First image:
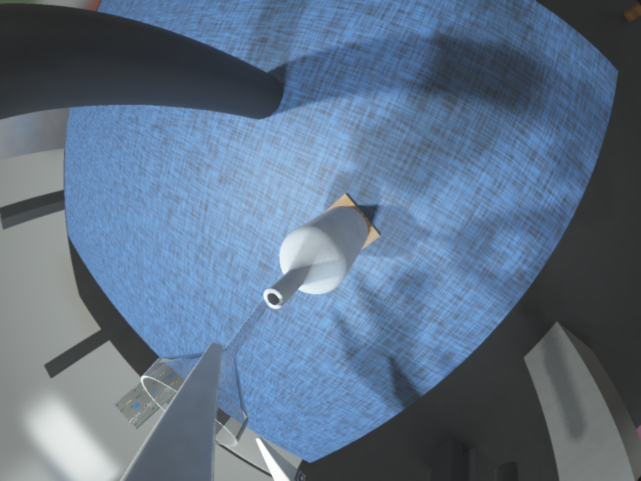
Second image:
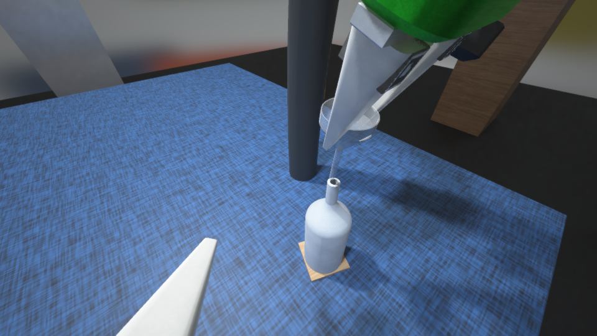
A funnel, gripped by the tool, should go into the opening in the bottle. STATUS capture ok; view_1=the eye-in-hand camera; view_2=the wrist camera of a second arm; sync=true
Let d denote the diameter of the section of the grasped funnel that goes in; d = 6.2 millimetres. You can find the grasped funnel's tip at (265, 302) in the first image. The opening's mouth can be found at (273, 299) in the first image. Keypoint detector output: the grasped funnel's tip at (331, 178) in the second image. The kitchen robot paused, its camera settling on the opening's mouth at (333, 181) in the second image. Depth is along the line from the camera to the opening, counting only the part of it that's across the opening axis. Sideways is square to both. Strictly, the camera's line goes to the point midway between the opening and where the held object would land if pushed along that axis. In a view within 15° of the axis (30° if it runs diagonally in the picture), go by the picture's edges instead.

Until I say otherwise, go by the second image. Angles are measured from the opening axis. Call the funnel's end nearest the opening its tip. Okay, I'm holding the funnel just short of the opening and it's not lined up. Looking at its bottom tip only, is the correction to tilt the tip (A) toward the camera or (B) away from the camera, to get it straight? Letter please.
A
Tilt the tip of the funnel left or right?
Right
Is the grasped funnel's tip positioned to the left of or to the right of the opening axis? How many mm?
3 mm left
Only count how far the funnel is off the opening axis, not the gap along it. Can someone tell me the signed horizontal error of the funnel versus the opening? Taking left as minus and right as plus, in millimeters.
-3 mm
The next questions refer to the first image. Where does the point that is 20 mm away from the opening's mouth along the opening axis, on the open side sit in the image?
(253, 318)
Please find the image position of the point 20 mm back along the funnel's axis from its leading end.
(248, 325)
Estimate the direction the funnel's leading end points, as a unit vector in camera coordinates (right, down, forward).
[0.25, -0.38, 0.89]
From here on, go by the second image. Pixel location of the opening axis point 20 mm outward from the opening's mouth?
(336, 166)
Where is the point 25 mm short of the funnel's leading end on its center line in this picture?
(336, 160)
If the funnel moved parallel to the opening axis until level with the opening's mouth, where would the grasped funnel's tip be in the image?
(331, 181)
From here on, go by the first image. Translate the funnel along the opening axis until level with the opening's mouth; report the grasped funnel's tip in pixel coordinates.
(269, 299)
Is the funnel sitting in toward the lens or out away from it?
out
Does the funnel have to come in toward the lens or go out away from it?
in
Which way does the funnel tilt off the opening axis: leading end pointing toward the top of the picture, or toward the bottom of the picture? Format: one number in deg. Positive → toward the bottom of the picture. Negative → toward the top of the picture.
-8
